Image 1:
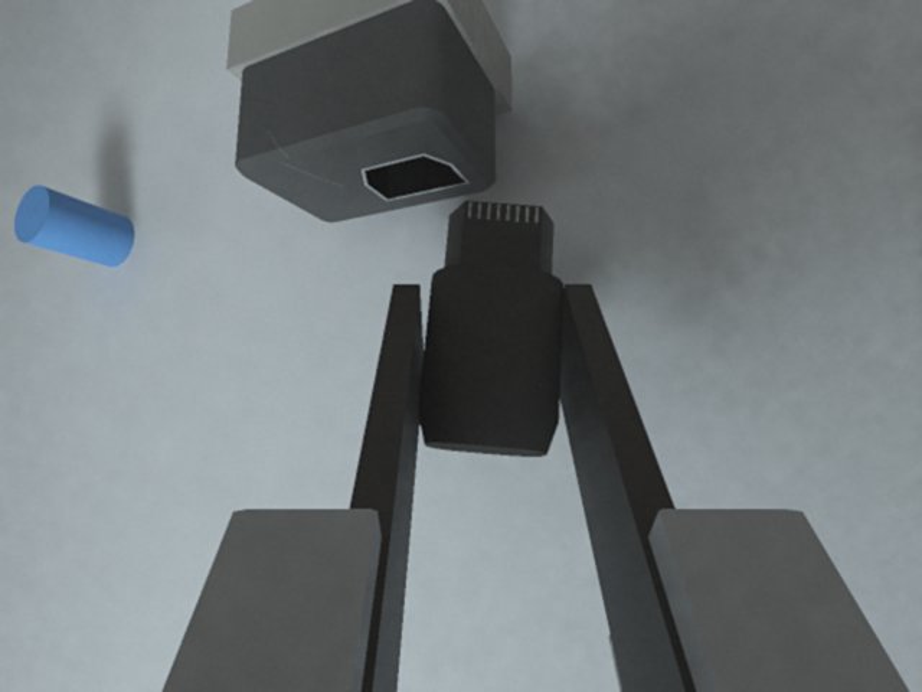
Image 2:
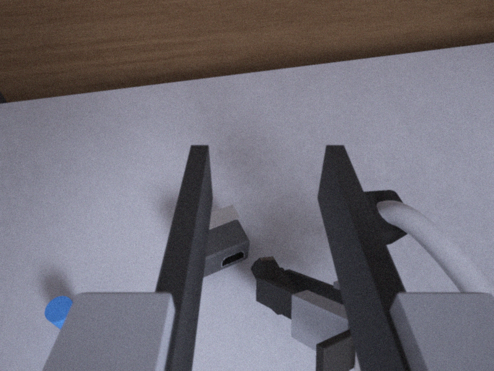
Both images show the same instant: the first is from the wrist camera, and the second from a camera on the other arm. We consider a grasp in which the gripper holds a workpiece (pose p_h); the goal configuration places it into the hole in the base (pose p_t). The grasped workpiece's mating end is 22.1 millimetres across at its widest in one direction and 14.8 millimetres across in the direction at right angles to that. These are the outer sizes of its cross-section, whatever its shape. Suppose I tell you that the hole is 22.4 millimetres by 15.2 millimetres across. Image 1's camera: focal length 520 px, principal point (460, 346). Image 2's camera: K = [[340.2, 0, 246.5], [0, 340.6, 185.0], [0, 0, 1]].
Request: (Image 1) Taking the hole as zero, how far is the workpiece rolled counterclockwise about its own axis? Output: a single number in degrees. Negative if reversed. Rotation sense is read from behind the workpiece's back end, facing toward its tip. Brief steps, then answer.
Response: Across its tip, its midline runs from (449, 217) to (552, 225)
Matched to the hole, that would run from (454, 228) to (551, 213)
So it's rolled about 25° clockwise
=> -25
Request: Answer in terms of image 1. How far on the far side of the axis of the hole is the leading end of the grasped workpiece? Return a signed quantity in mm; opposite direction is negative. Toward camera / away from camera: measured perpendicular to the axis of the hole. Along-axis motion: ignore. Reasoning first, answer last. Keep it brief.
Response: Image 1: tip at (501, 221), hole at (410, 177)
Image 2: tip at (263, 262), hole at (233, 258)
Let g be the gap along the axis, d the offset away from image 1's camera, and s the offset to the right in image 1
s ≈ 20.5 mm
In image 1 it looks 7.9 mm out along the axis: 0.89 g + 0.46 d - 0.04 s = 7.9
In image 2 it looks 23.1 mm across the axis (right is positive): -0.61 d + 0.79 s = 23.1
Solving: g = 15.6 mm, d = -11.3 mm
=> -11.3
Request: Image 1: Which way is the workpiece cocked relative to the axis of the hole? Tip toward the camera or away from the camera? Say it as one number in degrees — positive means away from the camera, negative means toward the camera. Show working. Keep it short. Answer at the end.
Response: If it were straight, the workpiece would be seen about 67° from end-on
It's seen about 60° from end-on
Its back end leans 67 - 60 = 7° toward the camera, so its tip points away from the camera
=> 7
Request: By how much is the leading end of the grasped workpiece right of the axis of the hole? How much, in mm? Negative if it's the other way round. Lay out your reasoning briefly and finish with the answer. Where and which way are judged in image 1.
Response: Tip at (501, 221), hole at (410, 177)
Gap along the axis ≈ 15.6 mm
Pushed straight in, it lands at (500, 153)
Its miss has a component of 89.6 px right
Scale that way ≈ 4.38 px/mm
Offset = 89.6 / 4.38 = 20.5 mm
=> 20.5
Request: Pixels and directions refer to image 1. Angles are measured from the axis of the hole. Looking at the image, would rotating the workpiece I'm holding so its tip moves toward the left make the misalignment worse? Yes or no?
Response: No
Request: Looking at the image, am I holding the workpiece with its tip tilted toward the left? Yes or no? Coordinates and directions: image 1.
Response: No
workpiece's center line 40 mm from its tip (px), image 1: (488, 407)
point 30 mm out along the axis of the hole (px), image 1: (408, 300)
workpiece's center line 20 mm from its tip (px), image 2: (273, 279)
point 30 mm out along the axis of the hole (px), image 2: (247, 286)
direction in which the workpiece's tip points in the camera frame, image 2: [-0.41, -0.64, 0.65]
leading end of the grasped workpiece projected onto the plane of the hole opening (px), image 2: (255, 248)
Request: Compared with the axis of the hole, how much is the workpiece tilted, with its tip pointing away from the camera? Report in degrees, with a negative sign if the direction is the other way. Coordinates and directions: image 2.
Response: 8
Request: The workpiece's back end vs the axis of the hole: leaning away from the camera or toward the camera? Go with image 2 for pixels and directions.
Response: toward
